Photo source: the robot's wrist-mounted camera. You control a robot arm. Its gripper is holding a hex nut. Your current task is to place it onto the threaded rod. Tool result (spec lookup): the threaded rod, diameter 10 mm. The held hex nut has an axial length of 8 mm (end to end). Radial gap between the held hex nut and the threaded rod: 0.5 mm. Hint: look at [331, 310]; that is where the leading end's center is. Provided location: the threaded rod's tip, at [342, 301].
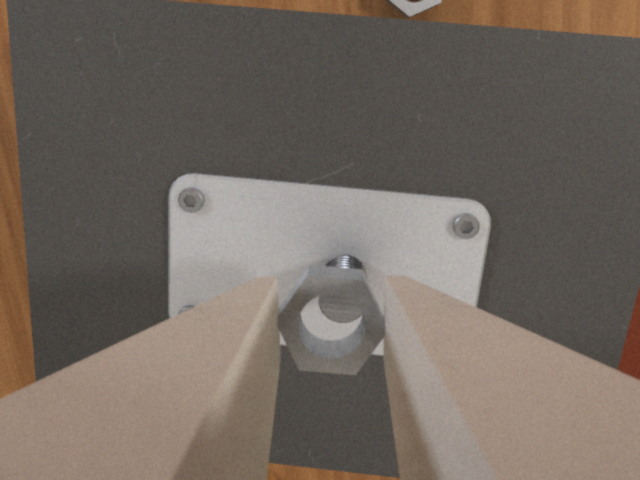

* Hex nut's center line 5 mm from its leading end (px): [331, 319]
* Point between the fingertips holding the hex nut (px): [331, 317]
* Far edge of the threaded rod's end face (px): [340, 323]
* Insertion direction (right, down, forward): [0.07, -0.29, 0.95]
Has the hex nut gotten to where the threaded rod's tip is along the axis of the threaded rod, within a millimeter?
No
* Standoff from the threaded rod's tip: 12 mm
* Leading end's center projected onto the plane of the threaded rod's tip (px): [334, 286]
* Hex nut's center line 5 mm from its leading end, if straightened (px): [329, 323]
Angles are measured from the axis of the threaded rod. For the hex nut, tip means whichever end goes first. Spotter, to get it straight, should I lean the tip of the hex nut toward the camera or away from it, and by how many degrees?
Toward the camera, 7°
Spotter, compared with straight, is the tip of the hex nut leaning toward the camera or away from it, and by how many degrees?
Away from the camera, 7°
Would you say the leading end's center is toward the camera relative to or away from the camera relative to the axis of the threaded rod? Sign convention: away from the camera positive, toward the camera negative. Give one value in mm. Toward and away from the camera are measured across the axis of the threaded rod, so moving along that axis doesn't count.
-3
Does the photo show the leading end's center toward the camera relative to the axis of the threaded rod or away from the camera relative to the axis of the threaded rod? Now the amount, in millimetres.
3 mm toward
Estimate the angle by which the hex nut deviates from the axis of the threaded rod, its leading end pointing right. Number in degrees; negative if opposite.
-3
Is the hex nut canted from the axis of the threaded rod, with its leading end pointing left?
Yes
